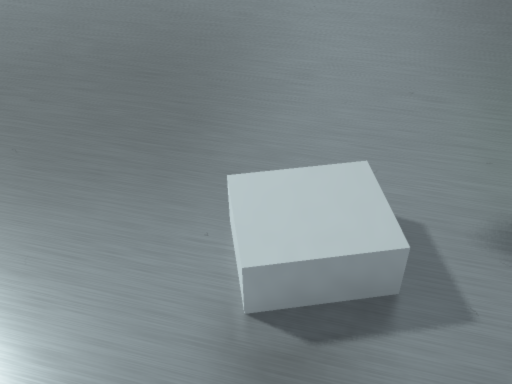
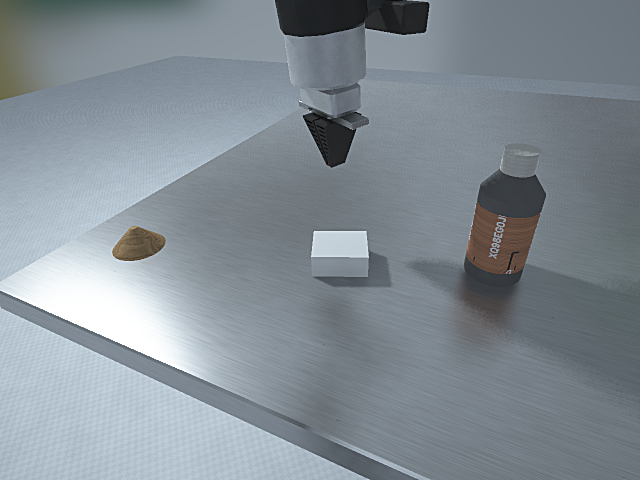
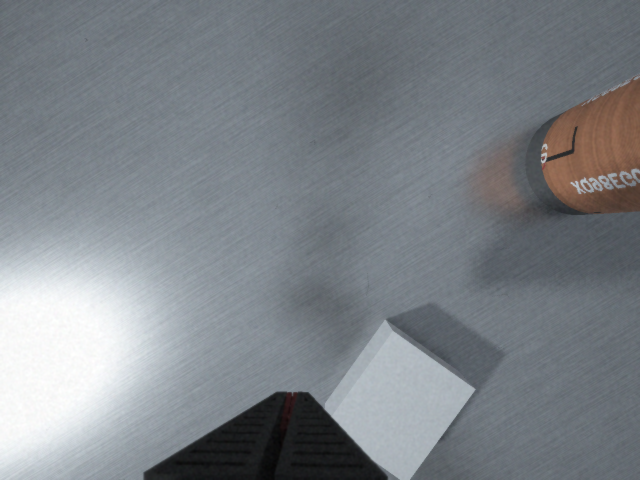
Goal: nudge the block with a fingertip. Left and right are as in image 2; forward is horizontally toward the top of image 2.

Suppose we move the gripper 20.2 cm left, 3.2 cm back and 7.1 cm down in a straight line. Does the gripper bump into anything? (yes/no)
no
